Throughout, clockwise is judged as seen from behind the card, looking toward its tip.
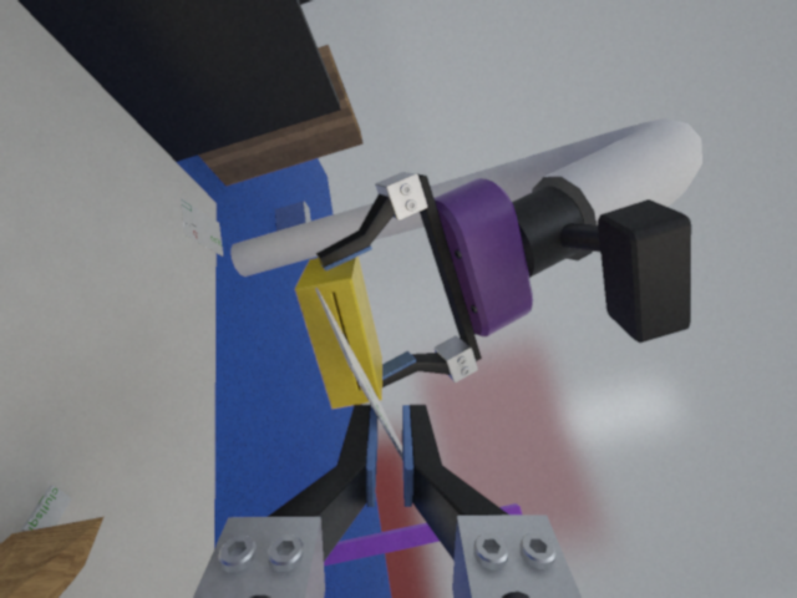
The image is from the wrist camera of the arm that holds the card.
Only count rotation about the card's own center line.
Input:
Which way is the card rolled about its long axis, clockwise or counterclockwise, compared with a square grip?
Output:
Counterclockwise
